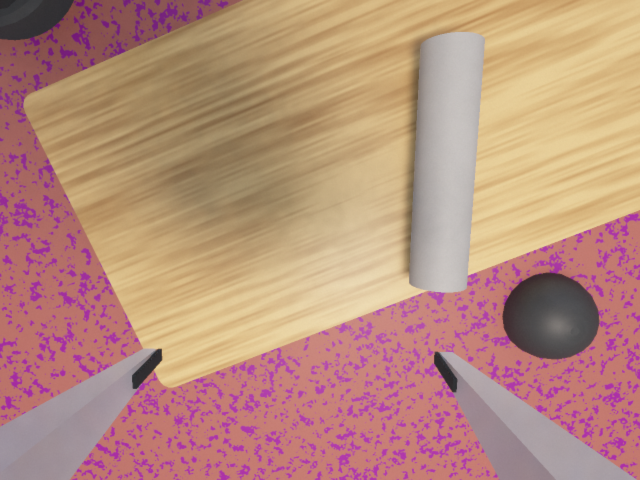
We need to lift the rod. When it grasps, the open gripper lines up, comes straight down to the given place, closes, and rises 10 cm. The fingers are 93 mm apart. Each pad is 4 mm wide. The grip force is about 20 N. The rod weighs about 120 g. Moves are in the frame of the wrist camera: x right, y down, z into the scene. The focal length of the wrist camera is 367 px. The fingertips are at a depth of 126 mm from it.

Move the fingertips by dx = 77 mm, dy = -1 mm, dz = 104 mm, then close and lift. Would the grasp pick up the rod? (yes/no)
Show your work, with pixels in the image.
Open fingertips: (357, 301) and (505, 302)
Their height above the table: 17 mm
Way in: clear.
Between the pads: nothing. They close 9 mm to the side of it.
Answer: no

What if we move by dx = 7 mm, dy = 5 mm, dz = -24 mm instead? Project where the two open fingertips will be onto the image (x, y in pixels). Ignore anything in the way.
(152, 397) and (487, 401)

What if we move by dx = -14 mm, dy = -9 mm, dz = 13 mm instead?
(141, 318) and (386, 321)

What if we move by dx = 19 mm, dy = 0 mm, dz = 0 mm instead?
(217, 354) and (488, 357)

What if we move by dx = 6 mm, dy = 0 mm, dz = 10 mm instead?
(190, 345) and (442, 348)
